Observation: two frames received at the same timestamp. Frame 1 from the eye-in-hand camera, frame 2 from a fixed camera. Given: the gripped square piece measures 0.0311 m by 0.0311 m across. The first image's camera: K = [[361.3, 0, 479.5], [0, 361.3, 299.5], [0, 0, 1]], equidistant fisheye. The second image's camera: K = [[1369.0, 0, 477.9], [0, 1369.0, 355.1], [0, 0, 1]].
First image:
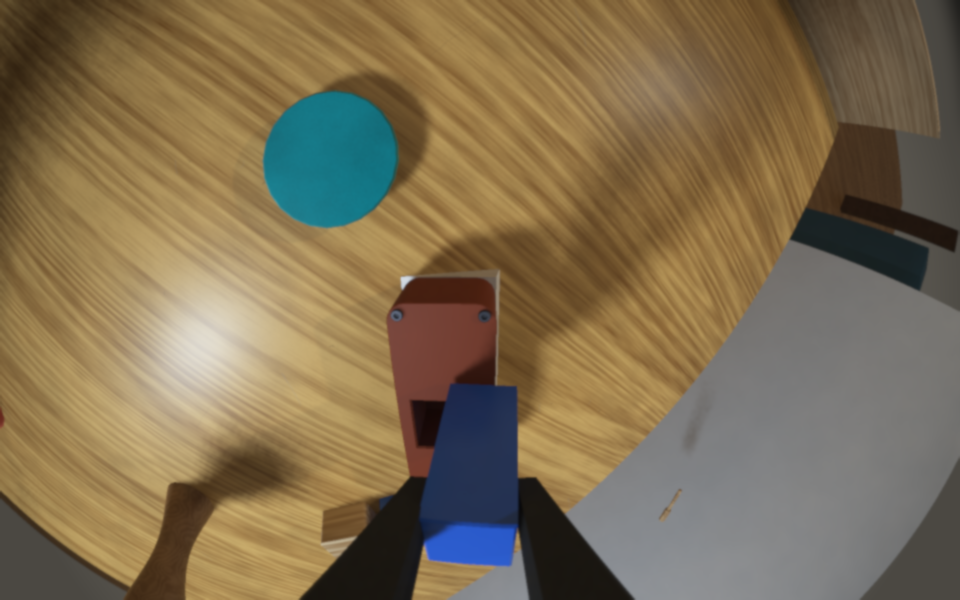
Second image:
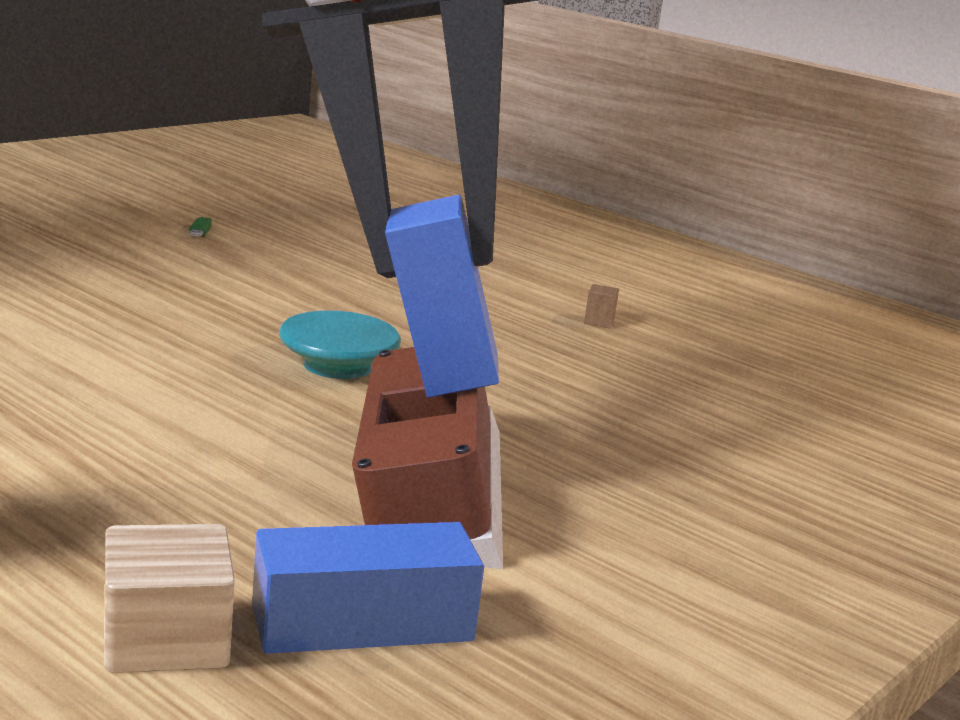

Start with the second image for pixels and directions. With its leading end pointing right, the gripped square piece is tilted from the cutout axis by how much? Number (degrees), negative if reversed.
3
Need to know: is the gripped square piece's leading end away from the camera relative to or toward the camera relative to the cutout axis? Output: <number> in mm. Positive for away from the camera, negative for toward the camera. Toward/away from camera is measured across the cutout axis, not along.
12.6
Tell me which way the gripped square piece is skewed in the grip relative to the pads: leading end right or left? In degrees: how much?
right, 4°
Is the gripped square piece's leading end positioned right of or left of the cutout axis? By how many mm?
right, 21.0 mm
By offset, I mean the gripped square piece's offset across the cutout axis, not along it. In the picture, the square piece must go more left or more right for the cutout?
More left
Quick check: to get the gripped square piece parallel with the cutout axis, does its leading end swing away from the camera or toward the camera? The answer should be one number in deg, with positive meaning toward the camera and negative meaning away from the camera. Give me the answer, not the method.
1
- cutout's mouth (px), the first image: (445, 426)
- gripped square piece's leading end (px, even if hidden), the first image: (483, 409)
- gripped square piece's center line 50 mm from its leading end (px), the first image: (474, 490)
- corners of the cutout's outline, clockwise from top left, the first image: (411, 400), (476, 402), (477, 449), (417, 447)
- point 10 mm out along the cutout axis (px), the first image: (443, 439)
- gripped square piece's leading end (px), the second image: (463, 377)
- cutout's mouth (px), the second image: (418, 402)
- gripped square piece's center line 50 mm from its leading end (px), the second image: (437, 270)
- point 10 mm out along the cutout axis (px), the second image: (414, 380)
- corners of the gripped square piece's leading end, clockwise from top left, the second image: (431, 370), (496, 357), (497, 384), (429, 397)
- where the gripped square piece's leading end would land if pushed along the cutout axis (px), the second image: (464, 382)
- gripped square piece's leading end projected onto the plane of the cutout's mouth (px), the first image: (483, 405)
